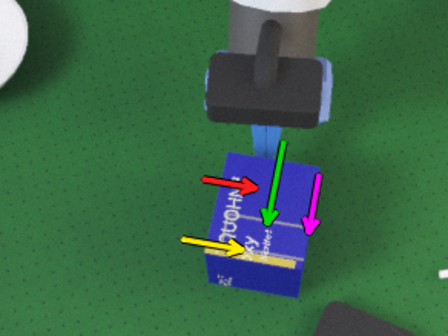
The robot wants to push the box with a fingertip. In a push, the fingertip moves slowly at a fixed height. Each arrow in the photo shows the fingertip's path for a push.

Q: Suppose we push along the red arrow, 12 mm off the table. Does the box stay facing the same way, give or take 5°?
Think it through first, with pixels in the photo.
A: The push goes from (204, 179) to (255, 188).
In the photo, it goes mostly right.
The center of mass is at (263, 226). Projected to the push's height, it's at (263, 236).
The push's line passes above the center of mass.
Pushing right, above the center of mass, turns it clockwise.
Answer: No
